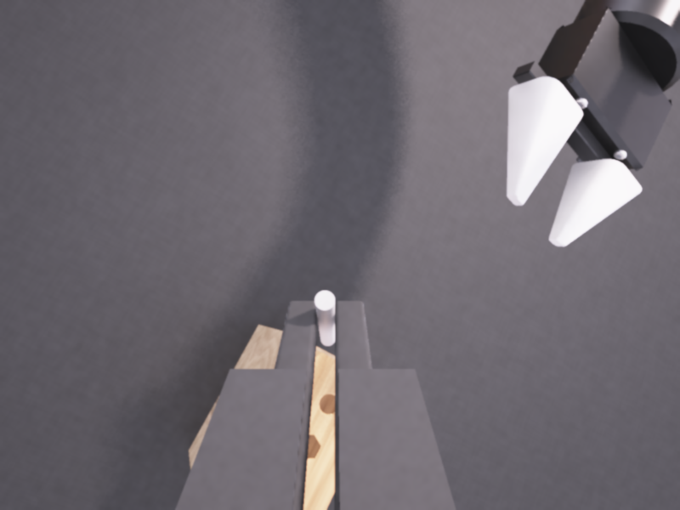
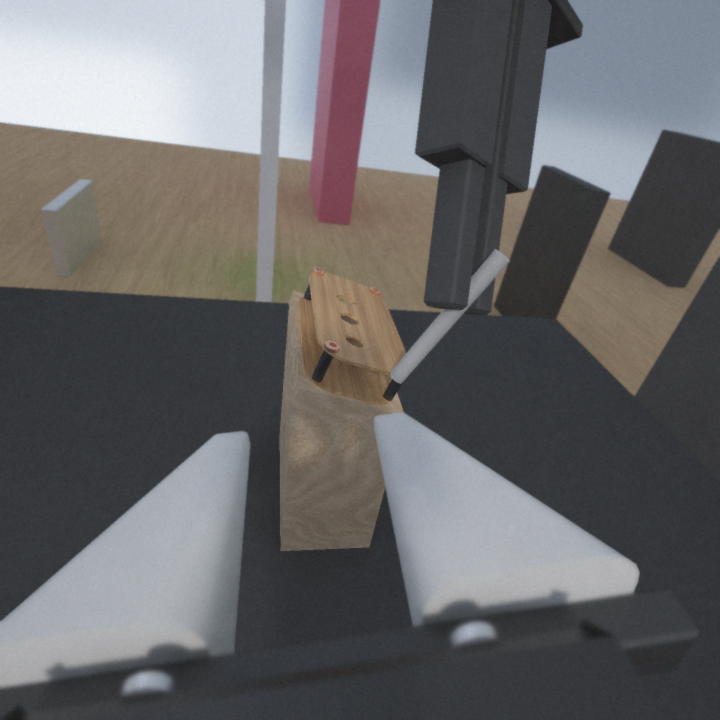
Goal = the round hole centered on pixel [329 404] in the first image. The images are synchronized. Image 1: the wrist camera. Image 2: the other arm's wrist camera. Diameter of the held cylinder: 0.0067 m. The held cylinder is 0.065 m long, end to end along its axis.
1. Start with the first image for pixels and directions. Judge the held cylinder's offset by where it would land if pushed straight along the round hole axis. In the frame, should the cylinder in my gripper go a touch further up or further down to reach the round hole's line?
down

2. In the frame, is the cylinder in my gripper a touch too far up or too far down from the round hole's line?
up

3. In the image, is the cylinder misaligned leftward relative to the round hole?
Yes

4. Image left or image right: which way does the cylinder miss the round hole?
Image left

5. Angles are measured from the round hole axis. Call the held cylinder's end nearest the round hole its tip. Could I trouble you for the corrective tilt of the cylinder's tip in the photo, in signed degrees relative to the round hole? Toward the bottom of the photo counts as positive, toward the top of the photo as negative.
-8°

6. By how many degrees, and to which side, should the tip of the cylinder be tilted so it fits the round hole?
5° to the left

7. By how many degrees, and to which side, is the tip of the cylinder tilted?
5° to the right
